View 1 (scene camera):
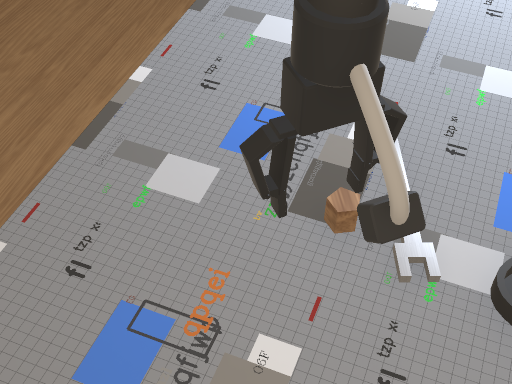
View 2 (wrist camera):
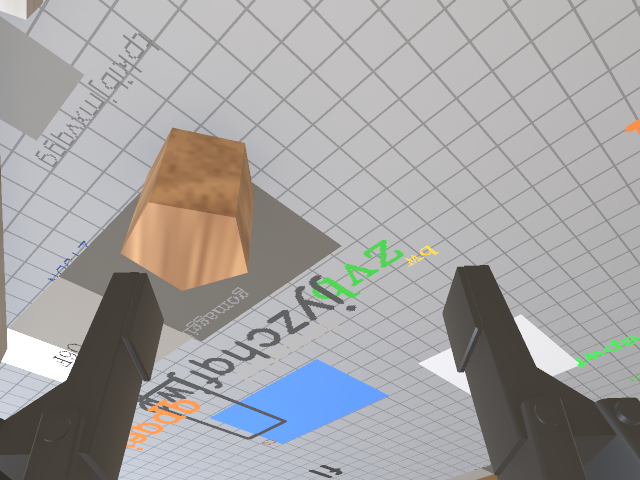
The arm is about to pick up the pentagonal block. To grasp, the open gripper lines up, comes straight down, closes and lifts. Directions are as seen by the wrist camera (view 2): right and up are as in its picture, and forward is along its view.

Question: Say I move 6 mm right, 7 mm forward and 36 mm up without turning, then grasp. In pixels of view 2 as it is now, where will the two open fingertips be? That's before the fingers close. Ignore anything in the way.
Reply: (188, 154) and (465, 151)

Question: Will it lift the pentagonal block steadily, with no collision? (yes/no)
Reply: no
